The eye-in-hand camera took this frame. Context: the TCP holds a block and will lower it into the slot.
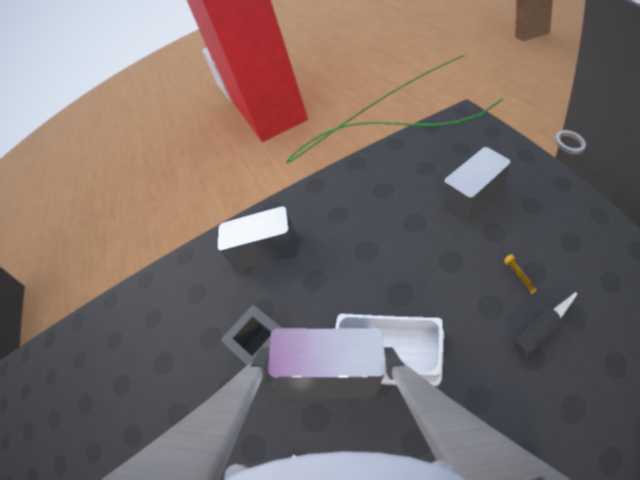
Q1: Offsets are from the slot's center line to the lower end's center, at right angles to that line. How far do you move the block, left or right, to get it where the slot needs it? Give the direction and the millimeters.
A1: 39.0 mm right
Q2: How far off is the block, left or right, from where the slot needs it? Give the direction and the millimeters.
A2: 39.0 mm left
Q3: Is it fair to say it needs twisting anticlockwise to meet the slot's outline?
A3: No
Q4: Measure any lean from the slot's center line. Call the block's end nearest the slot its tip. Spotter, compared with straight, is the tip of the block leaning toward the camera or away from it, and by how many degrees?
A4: Toward the camera, 3°
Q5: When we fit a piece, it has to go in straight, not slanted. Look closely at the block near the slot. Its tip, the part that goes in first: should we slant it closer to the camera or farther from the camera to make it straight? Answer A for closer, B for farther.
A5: B
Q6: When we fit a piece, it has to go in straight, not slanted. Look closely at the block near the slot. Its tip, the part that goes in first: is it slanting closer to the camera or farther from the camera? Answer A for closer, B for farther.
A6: A
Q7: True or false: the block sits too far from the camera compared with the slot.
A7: False
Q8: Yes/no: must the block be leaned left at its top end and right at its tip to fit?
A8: yes
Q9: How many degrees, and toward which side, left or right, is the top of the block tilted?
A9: 15 degrees, right
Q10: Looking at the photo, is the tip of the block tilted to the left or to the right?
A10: To the left.
